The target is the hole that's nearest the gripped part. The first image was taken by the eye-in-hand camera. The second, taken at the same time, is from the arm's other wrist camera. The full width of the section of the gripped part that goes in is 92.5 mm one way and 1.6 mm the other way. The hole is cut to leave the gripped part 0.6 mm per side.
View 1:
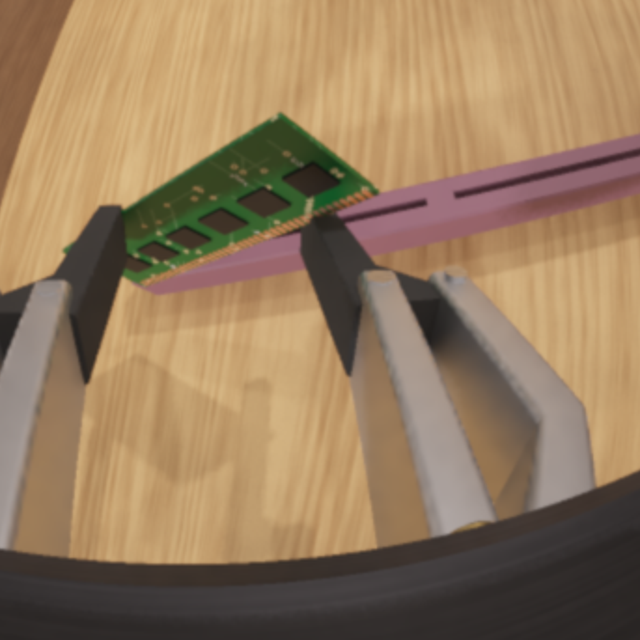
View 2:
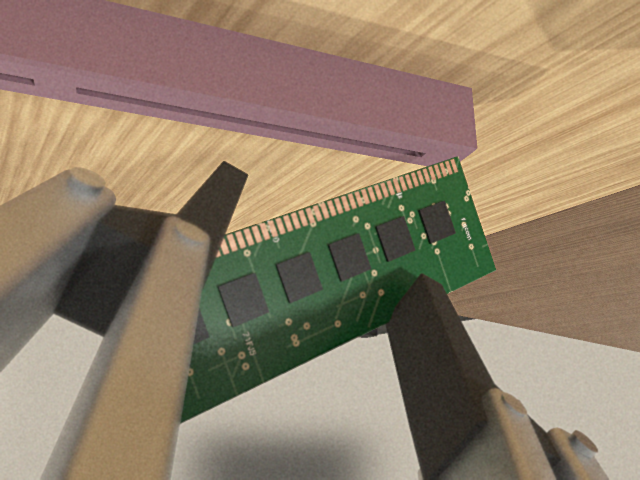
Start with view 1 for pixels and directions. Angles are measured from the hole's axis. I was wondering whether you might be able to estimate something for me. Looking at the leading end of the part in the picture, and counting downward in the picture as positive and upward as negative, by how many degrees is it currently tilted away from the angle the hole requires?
+10°
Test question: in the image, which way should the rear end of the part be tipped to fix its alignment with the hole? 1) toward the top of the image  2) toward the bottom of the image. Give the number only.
2
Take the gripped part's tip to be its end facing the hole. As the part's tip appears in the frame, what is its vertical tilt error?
Tip tilted down
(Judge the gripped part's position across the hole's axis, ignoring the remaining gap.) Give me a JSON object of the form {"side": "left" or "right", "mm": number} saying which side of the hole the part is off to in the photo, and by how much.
{"side": "left", "mm": 8}
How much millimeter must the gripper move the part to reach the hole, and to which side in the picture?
8 mm to the right
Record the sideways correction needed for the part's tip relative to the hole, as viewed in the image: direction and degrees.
Left, 26°
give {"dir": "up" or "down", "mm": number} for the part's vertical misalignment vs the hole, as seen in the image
{"dir": "down", "mm": 13}
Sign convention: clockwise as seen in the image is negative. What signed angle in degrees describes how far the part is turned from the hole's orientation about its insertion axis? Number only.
-4
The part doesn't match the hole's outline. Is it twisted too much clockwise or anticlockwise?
clockwise
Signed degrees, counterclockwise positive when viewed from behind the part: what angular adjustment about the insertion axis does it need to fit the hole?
+4
